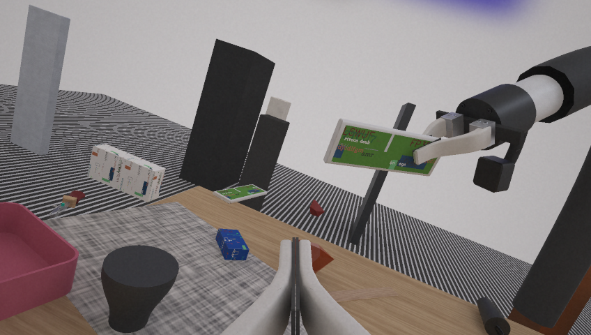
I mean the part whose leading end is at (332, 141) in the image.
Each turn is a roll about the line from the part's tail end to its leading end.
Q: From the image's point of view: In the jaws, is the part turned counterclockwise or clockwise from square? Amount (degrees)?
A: 12 degrees clockwise
